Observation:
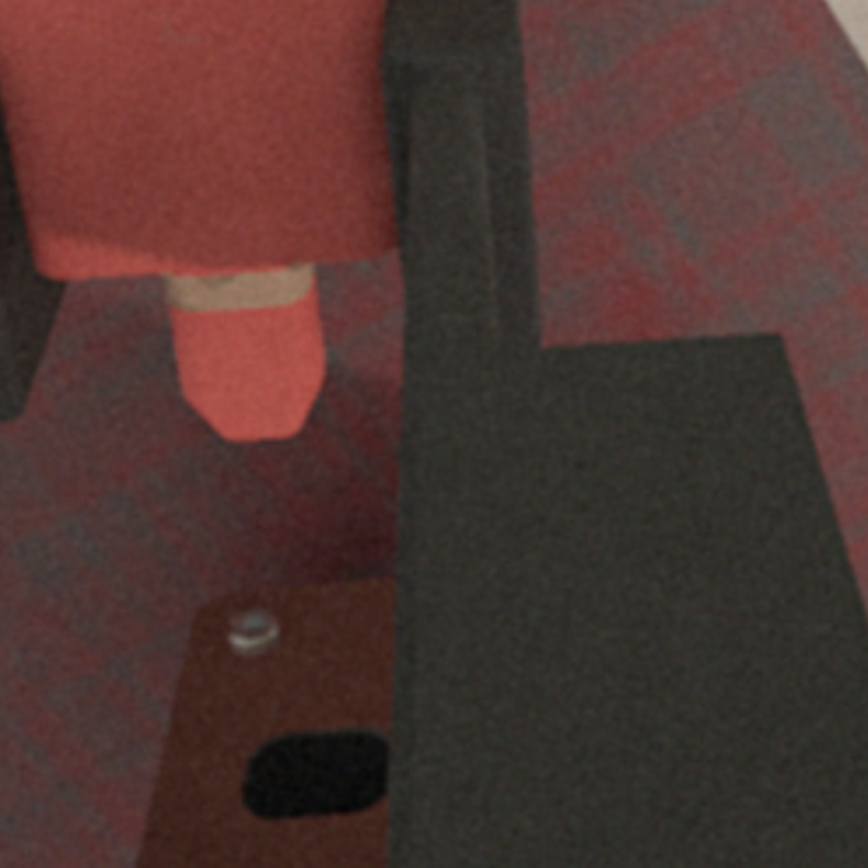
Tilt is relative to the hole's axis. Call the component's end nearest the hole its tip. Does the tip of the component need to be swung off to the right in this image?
Yes.
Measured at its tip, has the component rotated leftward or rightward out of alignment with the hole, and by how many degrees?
Leftward, 2.6°
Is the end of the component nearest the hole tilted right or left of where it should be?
left
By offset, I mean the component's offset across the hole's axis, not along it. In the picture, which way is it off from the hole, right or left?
right
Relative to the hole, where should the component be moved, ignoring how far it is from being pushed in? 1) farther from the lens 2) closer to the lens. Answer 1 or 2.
2
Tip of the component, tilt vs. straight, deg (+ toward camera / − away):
-5.2°
